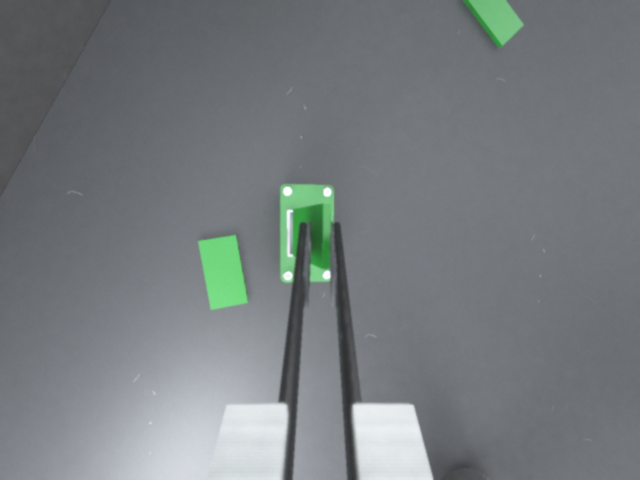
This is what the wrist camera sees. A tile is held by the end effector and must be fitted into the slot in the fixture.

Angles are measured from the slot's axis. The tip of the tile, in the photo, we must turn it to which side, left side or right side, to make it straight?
right
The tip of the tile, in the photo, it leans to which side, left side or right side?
left
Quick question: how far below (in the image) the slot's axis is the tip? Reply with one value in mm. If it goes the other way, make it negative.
-0.9
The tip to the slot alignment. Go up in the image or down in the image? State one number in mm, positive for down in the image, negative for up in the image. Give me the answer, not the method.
+0.9
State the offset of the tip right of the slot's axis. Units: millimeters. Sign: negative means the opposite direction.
+0.1
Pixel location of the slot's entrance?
(293, 233)
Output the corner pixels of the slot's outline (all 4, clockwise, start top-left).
(289, 211), (296, 211), (296, 254), (289, 254)
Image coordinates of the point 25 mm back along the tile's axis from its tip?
(305, 233)
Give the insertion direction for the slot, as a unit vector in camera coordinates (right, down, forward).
[-0.15, -0.04, 0.99]
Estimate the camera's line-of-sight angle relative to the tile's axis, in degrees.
14
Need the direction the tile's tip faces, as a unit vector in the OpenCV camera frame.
[-0.33, -0.05, 0.94]
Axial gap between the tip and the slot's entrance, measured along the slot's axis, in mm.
Hard to tell when looking along the axis: probably 12 to 35 mm. A side view would help.
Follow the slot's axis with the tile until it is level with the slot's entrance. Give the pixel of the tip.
(293, 232)
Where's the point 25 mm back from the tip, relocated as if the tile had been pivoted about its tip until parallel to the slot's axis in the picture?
(298, 233)
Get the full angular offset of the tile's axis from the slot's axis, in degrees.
11
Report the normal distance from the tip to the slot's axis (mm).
1.0
